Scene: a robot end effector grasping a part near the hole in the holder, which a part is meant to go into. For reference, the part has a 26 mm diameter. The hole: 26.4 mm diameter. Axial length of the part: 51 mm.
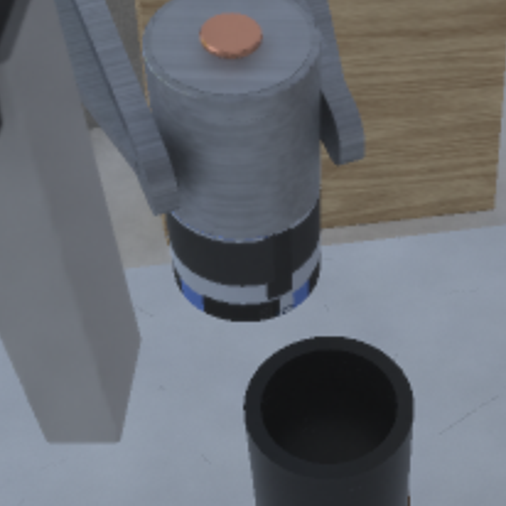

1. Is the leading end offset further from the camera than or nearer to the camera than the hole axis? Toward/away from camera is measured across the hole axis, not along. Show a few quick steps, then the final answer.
Leading end at [247, 266], hole at [329, 405]
Gap along the axis ≈ 28.7 mm
Pushed straight in, it lands at [257, 359]
Its miss has a component of 50.4 px further from the camera
Scale that way ≈ 4.25 px/mm
Offset = 50.4 / 4.25 = 11.9 mm
So: further

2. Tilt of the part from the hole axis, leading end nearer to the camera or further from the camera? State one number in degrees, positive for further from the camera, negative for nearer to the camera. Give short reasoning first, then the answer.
If it were straight, the part would be seen about 39° from end-on
It's seen about 41° from end-on
Its back end leans 41 - 39 = 2° further from the camera, so its leading end points nearer to the camera
So: -2

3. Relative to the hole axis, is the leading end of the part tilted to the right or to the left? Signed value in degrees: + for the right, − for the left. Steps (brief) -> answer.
Leading end at [247, 266]
50 mm back along its center line: [231, 39]
If it were straight, that would be at [223, 48]
The difference has a component of 7.9 px to the right
At about 6.89 px/mm, that's 7.9 / 6.89 = 1.1 mm
Its back end leans asin(1.1 / 50) = 1° that way, so its leading end points to the left
So: -1
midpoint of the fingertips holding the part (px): [261, 175]
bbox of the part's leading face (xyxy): [174, 213, 319, 323]
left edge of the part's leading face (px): [173, 269]
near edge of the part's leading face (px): [250, 323]
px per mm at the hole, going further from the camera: 4.3
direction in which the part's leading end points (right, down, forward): [-0.05, 0.54, 0.84]
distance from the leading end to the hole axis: 17.8 mm
